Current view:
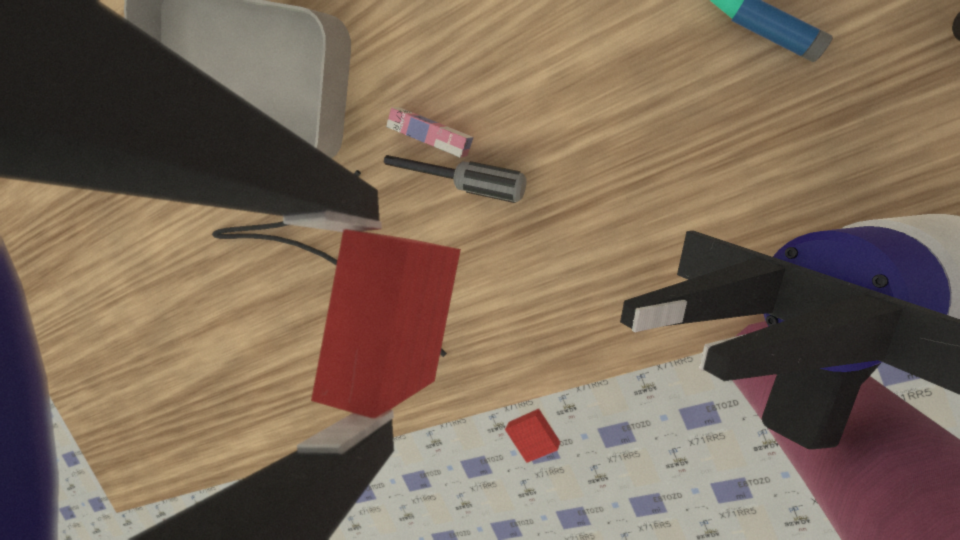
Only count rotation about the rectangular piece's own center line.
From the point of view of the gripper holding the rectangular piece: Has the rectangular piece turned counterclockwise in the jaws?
No

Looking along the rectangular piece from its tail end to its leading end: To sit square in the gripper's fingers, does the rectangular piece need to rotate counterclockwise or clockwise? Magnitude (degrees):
Counterclockwise, 15°

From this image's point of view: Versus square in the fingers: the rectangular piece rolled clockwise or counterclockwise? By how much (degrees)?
Clockwise, 15°
